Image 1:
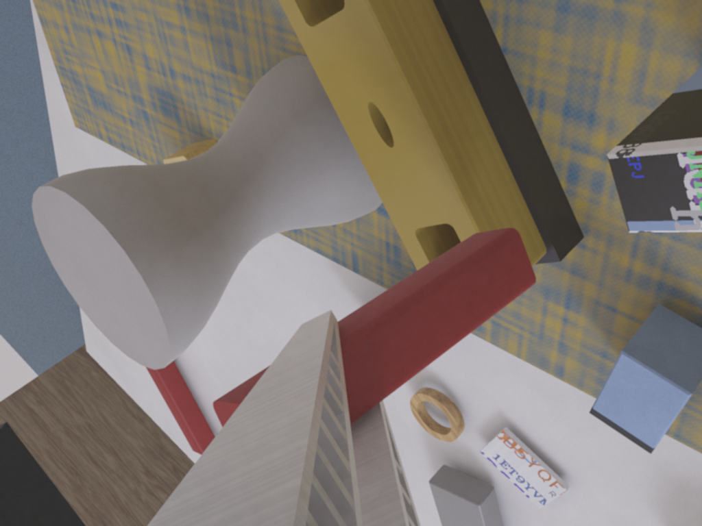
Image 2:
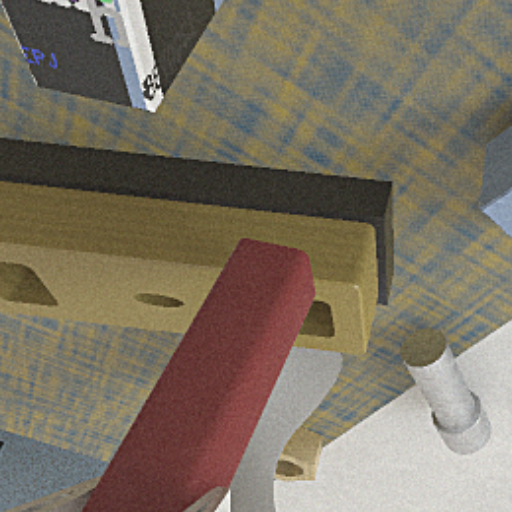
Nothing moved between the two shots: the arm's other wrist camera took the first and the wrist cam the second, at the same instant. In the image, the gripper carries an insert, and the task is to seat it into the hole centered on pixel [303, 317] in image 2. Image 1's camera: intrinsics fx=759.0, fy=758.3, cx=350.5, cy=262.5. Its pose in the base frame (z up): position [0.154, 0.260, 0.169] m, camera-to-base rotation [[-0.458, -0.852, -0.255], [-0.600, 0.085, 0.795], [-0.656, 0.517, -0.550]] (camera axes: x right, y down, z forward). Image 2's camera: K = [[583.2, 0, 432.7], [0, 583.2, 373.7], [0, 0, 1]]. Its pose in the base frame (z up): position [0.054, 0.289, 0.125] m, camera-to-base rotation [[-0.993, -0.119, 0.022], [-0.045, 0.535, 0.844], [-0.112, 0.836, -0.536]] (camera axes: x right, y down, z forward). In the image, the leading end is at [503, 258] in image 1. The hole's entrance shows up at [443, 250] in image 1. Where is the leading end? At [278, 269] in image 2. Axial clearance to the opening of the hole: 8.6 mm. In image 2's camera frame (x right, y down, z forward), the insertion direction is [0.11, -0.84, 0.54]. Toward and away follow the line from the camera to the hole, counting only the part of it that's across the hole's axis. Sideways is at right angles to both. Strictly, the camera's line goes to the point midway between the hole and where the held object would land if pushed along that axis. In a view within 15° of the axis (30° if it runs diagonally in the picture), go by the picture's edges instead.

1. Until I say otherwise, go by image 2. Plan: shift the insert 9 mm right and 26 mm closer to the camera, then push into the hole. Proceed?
No. That move goes the wrong way. Tilt the insert's tail end 6° right, pivoting on its leading end. Shift the insert 9 mm right and 26 mm farther from the camera. Then guide it straight in.
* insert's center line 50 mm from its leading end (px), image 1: [359, 359]
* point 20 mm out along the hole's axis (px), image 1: [398, 288]
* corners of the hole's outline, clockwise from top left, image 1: [412, 229], [451, 222], [475, 271], [436, 275]
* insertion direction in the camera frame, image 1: [0.66, -0.52, 0.55]
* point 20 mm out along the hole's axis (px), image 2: [284, 382]
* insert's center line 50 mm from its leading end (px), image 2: [168, 484]
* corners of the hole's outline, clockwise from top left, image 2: [268, 294], [330, 302], [335, 338], [279, 331]
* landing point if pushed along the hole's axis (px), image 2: [288, 240]
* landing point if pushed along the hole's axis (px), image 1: [522, 241]
